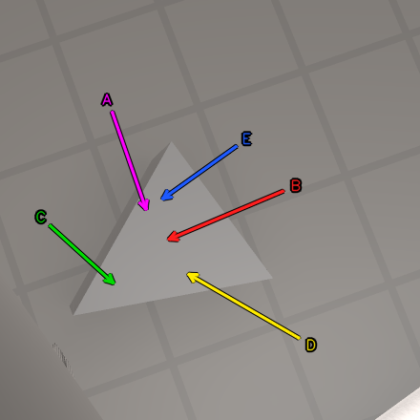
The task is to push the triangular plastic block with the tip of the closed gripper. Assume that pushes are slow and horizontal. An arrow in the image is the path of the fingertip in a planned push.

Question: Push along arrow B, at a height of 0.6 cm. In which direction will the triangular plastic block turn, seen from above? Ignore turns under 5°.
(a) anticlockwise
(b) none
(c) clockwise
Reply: b
